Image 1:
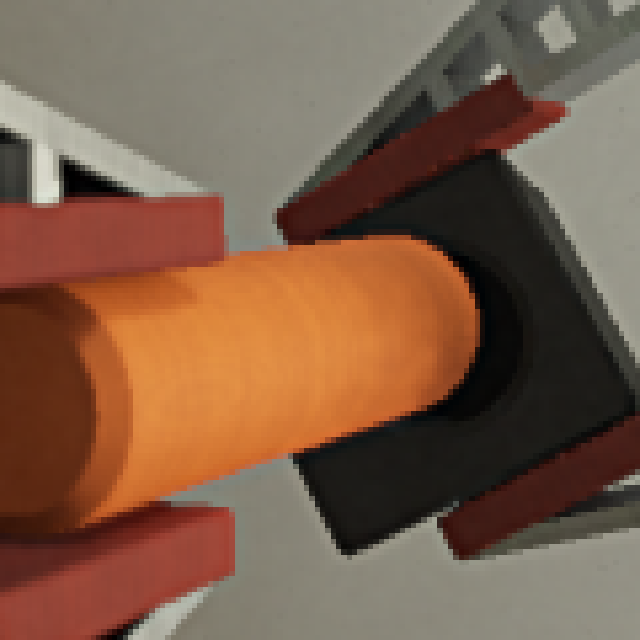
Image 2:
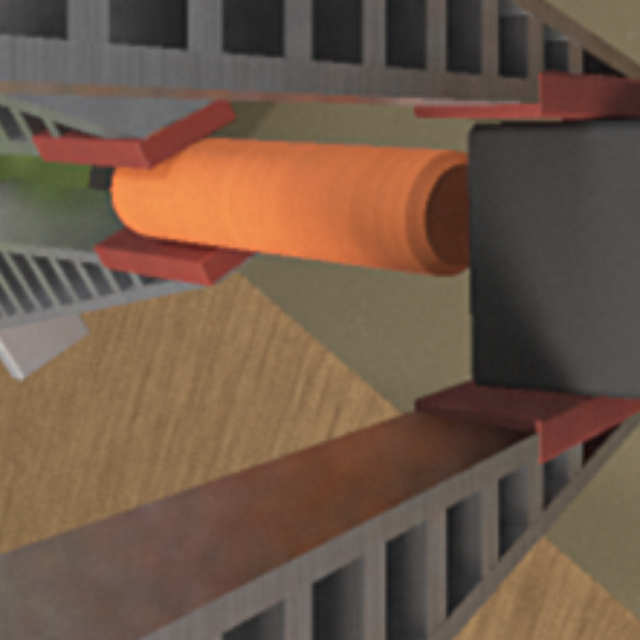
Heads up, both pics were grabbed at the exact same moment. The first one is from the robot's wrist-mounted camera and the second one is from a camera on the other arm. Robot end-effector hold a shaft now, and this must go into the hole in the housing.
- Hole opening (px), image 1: (431, 337)
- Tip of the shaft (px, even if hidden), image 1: (399, 322)
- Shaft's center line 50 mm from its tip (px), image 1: (202, 366)
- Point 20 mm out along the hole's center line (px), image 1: (407, 338)
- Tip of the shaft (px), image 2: (461, 214)
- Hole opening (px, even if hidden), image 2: (523, 233)
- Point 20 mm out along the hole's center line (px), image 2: (410, 229)
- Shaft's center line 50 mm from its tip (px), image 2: (260, 195)
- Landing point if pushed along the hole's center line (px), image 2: (526, 216)
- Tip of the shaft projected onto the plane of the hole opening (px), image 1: (413, 323)
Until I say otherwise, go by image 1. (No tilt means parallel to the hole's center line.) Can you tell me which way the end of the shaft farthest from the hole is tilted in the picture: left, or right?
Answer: Left
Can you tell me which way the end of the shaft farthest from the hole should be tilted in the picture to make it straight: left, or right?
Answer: Right
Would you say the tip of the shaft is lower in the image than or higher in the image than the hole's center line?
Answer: Higher
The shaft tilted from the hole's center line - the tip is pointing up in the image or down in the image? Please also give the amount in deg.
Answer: Up, 5°
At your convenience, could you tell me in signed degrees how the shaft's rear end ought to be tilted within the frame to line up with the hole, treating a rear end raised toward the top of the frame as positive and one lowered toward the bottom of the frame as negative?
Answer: +5°
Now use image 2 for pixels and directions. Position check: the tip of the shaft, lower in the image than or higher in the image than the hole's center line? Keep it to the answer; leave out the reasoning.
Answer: Higher
